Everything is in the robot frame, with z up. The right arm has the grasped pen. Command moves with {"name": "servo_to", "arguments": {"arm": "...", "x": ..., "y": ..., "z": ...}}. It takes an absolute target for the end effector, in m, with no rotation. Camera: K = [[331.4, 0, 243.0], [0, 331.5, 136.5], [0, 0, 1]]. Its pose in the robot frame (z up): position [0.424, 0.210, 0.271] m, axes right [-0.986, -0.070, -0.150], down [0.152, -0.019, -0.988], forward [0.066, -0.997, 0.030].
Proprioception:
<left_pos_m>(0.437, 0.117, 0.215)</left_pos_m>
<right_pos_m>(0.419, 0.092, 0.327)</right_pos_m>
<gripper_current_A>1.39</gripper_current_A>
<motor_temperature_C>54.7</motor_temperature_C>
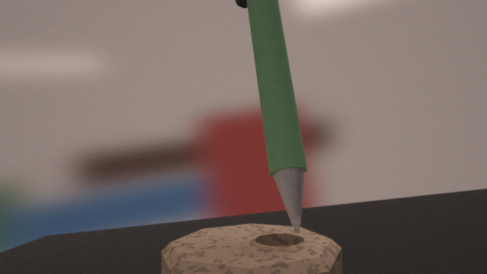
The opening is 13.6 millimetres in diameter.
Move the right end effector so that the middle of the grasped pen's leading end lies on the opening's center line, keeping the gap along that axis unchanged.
{"name": "servo_to", "arguments": {"arm": "right", "x": 0.424, "y": 0.091, "z": 0.328}}
